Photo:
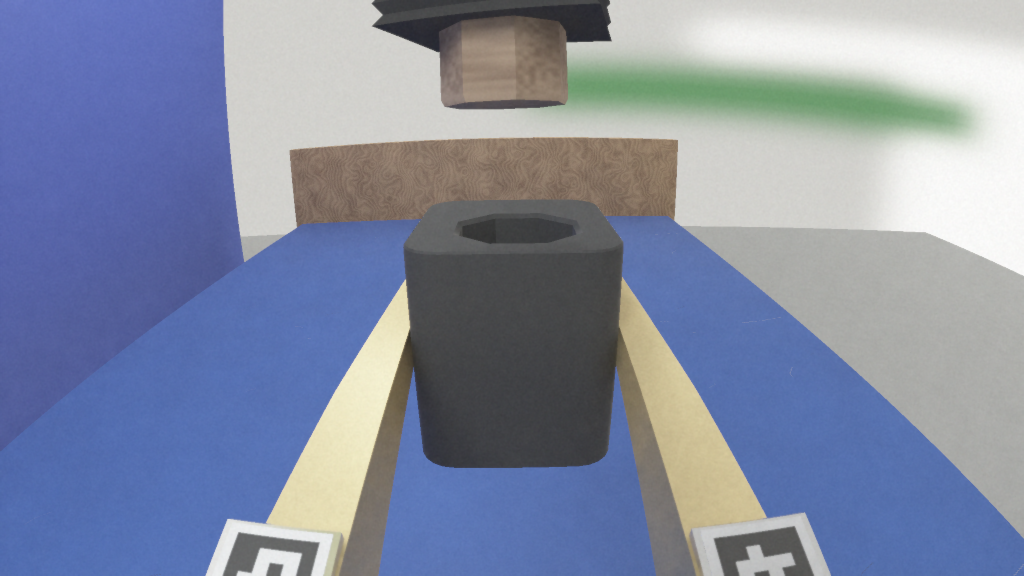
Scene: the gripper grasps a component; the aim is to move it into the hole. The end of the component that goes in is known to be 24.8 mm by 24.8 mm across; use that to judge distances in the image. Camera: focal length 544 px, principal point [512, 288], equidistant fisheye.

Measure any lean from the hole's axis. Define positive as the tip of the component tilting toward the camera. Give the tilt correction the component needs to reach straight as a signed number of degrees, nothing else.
-6
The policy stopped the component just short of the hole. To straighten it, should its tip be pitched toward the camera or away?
Its tip should be pitched away from the camera.
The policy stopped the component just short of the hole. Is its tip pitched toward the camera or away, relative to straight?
Its tip is pitched toward the camera.
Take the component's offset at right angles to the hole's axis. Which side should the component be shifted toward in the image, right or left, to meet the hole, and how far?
Right, 2.2 mm
